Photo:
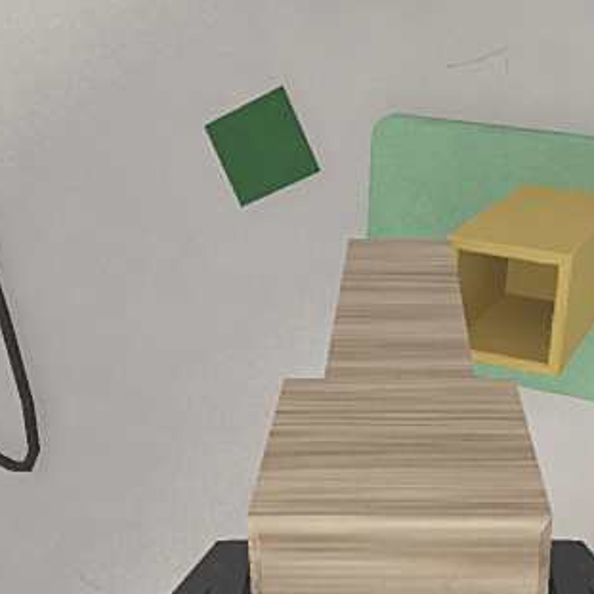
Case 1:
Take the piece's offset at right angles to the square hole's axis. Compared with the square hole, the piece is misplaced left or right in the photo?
Left
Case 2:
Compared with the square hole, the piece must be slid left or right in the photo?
Right
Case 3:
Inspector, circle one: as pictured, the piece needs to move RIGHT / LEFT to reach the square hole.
Right
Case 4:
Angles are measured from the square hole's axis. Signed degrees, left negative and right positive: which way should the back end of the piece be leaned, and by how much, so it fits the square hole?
-22°
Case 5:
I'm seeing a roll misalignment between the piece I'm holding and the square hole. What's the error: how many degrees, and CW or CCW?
3° CCW
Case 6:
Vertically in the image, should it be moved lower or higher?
Lower
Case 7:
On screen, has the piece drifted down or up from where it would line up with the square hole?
Up
